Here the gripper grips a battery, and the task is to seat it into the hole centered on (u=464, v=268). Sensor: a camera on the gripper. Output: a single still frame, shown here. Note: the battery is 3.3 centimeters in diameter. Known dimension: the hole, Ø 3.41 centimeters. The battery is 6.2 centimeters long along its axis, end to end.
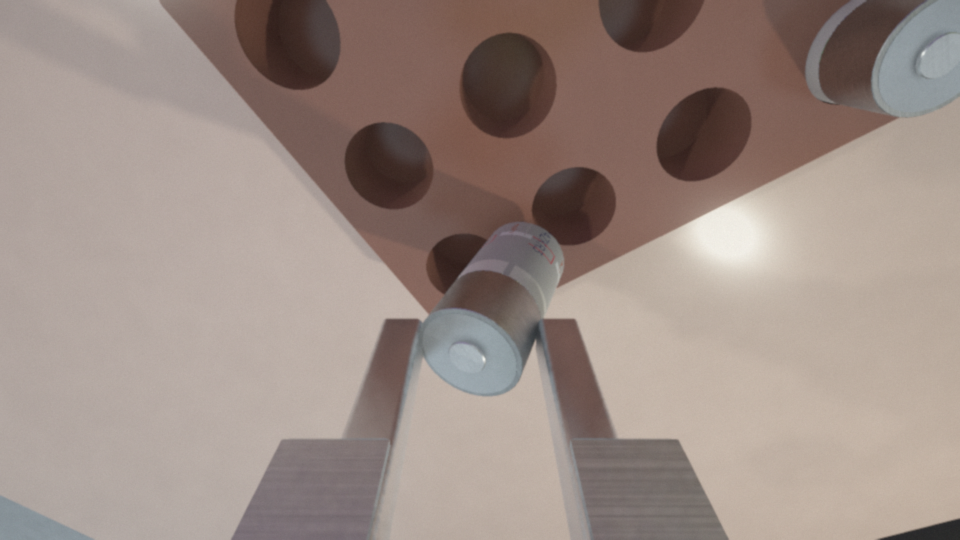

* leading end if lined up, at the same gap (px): (464, 278)
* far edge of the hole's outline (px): (467, 299)
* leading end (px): (524, 258)
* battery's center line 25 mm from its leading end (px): (505, 290)
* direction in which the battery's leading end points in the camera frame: [0.36, -0.49, 0.80]
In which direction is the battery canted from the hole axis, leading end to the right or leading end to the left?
right
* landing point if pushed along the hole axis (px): (522, 249)
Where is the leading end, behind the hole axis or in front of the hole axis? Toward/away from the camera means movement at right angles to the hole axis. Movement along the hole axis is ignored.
in front
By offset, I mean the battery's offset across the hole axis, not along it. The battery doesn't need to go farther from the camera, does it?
Yes, it does.
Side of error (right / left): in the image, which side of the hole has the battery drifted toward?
Right
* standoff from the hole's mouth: 8.3 mm
